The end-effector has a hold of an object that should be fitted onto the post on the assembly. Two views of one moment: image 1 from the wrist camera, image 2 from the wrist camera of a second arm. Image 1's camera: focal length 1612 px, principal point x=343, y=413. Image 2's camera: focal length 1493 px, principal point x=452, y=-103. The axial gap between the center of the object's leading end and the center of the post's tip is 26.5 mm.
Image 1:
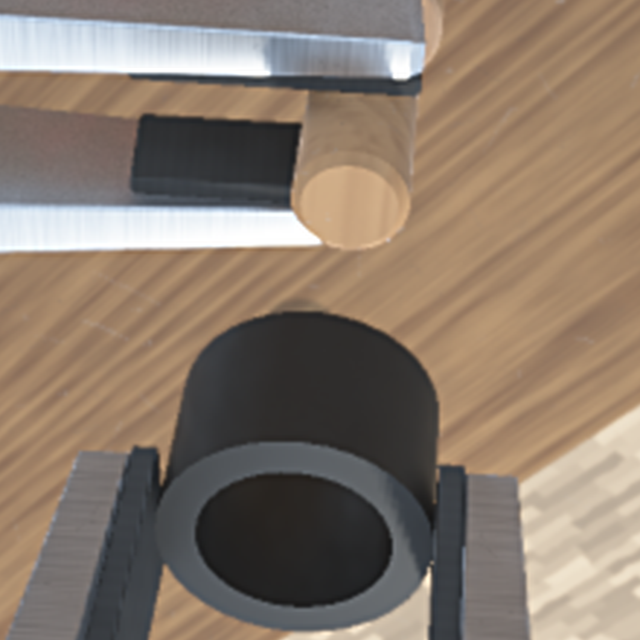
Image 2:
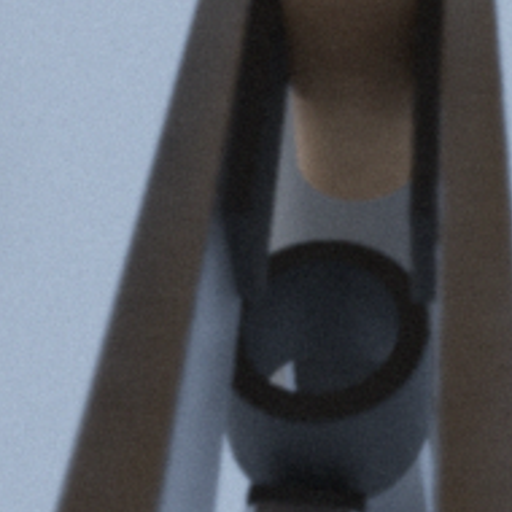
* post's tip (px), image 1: x=349, y=207
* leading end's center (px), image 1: x=311, y=408
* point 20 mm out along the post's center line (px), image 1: x=334, y=325
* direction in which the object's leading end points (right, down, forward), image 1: [0.08, -0.68, 0.73]
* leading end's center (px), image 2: x=320, y=324
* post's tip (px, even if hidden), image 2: x=359, y=160
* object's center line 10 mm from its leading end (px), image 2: x=325, y=375
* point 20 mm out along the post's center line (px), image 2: x=366, y=279
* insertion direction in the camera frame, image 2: [0.00, -0.79, -0.62]
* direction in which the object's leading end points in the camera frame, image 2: [0.00, -0.79, -0.62]
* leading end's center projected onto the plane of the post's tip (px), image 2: x=307, y=170
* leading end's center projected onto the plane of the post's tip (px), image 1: x=333, y=246

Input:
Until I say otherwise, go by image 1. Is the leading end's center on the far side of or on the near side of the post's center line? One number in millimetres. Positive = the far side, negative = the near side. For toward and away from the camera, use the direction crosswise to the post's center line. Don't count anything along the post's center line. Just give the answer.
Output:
5.5

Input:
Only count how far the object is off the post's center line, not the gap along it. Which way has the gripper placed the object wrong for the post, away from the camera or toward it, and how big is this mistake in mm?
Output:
Away from the camera, 5.5 mm.

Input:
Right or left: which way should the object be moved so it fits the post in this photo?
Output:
right

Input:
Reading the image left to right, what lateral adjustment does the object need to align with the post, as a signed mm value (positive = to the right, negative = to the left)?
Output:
+1.2 mm

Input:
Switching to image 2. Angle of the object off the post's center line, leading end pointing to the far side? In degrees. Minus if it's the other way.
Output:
0
